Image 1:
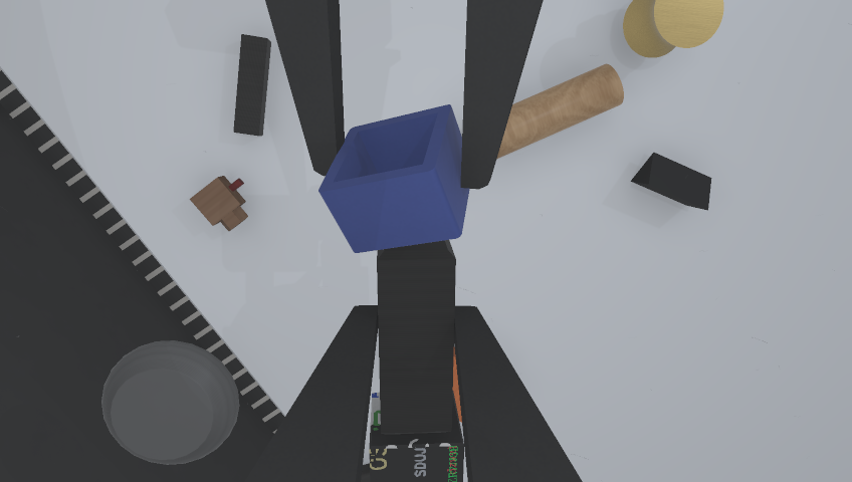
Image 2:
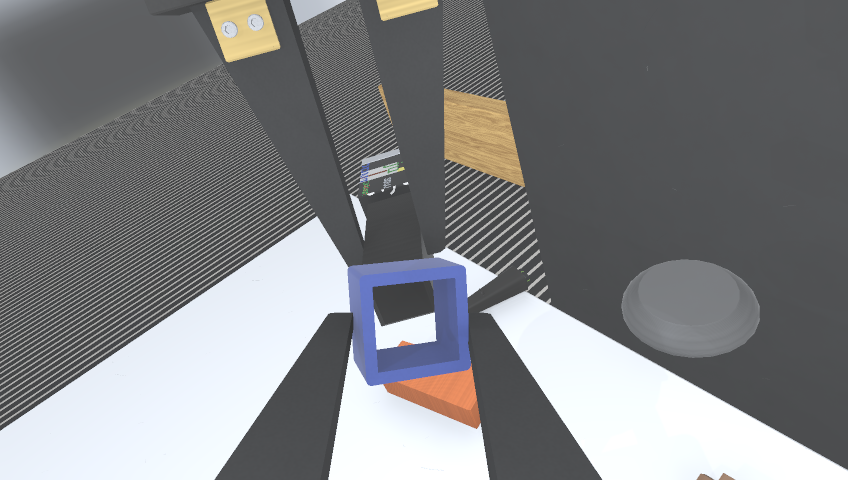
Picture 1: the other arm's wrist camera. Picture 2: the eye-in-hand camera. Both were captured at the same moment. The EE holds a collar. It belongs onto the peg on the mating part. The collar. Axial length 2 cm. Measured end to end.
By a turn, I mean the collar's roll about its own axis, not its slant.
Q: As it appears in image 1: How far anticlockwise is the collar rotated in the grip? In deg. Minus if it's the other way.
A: 4
